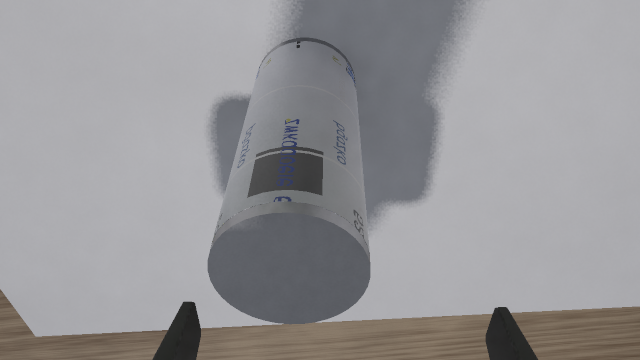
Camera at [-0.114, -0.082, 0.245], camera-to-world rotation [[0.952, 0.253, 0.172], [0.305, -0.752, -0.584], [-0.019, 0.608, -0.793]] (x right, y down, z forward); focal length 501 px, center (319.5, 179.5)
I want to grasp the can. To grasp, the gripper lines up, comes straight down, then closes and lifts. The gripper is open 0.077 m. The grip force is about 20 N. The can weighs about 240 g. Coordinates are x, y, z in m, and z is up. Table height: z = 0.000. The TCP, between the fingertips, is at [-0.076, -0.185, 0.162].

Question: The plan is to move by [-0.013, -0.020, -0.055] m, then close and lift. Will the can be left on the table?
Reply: No
